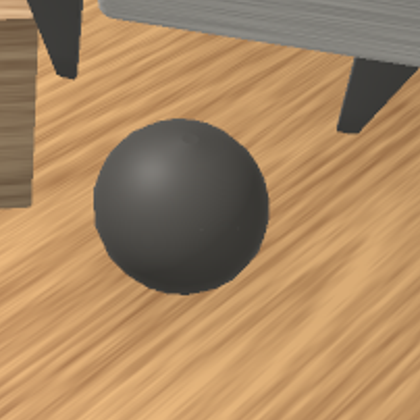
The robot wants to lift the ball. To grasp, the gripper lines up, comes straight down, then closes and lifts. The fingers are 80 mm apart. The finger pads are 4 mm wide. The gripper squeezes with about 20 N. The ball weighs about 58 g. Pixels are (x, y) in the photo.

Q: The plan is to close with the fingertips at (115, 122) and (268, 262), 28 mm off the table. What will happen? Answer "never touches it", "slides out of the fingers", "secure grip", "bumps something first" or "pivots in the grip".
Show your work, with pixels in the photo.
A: Way in: clear.
The fingers overlap it by 28 mm from their tips.
Width at the pads: 54 mm
Once gripped, the pads press on it about 20° from head-on.
Weight: about 58 g
Center of mass: (179, 205), 7 mm horizontally from the middle of where it's gripped
The pads can hold that.
Answer: secure grip
